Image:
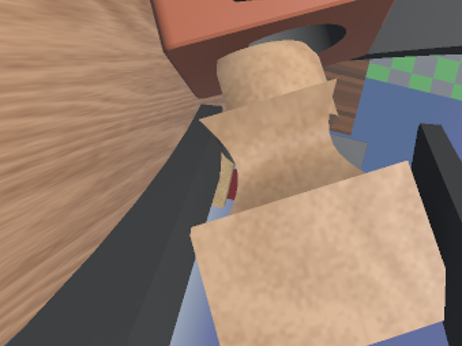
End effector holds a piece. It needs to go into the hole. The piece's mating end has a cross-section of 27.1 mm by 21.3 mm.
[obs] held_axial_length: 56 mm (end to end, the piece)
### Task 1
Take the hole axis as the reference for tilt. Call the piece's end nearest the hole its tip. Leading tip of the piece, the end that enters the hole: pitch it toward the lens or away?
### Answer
Toward the lens
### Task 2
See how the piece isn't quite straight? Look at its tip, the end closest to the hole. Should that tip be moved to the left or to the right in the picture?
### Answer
Right
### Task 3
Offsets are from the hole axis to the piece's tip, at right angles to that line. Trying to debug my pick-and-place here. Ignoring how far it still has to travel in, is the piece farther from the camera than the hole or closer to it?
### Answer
Closer
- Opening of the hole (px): (286, 49)
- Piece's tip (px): (254, 65)
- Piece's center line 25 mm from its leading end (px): (288, 177)
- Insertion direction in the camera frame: [-0.27, -0.95, 0.13]
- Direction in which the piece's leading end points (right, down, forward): [-0.30, -0.94, 0.19]
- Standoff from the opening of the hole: 3.4 mm
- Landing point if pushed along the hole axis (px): (249, 49)
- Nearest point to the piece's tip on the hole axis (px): (290, 63)
